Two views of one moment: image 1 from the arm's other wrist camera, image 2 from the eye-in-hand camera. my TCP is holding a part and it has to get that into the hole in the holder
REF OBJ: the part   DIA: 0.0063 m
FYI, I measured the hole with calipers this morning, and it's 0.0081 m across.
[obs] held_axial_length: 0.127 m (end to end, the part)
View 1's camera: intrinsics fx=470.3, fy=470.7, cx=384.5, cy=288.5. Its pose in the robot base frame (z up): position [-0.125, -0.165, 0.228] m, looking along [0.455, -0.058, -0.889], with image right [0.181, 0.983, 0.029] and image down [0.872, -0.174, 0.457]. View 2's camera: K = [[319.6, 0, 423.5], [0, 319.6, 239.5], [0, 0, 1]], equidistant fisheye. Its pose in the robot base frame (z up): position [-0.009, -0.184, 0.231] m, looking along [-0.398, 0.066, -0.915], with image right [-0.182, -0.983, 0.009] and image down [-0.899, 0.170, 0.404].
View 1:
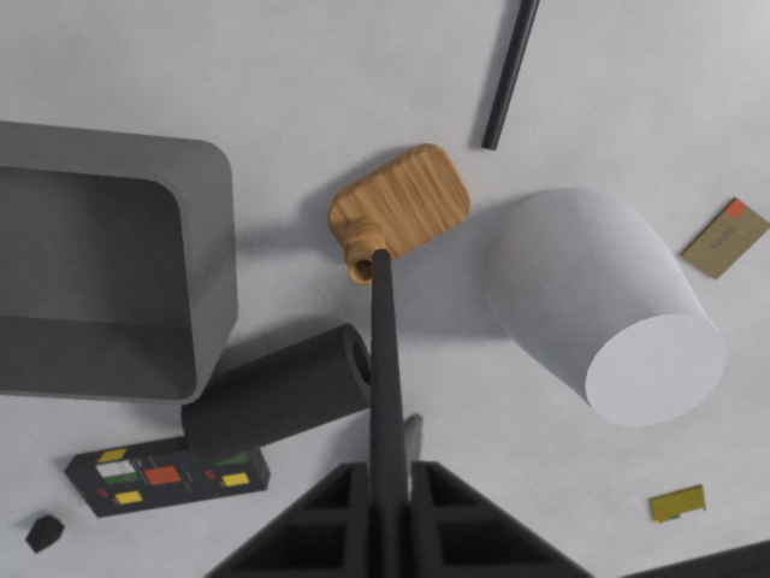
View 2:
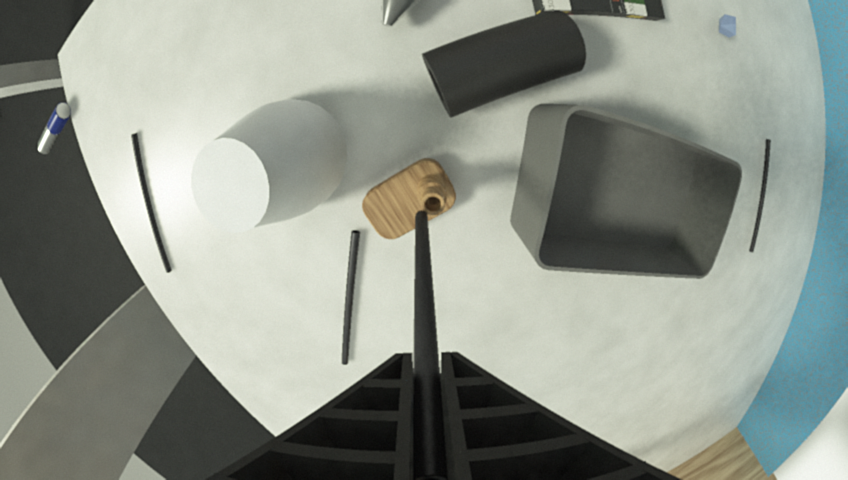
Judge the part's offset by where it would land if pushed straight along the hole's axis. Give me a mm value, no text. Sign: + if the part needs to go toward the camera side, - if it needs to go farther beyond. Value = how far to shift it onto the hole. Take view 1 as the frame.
-5.7
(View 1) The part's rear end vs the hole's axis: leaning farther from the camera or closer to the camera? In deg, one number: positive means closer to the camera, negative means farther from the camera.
+2
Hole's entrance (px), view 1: [364, 270]
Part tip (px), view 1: [381, 257]
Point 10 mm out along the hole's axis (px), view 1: [364, 283]
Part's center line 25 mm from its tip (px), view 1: [382, 288]
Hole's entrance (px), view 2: [433, 204]
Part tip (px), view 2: [421, 216]
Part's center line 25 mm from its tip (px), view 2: [422, 237]
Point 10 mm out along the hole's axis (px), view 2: [433, 210]
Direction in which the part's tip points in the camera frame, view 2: [-0.02, -0.43, 0.90]
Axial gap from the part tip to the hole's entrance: 1.2 mm
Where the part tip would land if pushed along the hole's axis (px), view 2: [421, 215]
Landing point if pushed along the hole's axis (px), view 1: [381, 255]
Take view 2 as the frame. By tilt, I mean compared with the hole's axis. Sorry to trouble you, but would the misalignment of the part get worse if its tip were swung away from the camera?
No
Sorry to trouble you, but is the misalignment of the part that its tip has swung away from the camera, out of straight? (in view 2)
No
